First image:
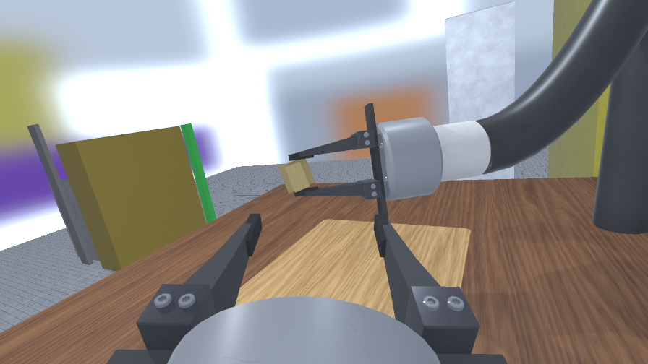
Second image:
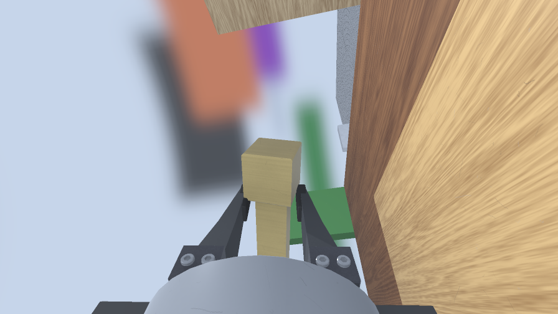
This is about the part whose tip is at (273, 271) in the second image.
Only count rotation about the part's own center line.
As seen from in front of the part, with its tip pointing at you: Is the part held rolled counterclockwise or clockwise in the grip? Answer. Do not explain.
counterclockwise

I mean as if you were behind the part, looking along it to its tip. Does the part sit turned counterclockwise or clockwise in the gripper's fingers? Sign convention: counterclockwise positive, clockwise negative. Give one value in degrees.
-14

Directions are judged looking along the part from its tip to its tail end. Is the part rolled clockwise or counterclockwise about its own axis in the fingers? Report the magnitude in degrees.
counterclockwise, 14 deg

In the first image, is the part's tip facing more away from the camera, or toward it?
toward
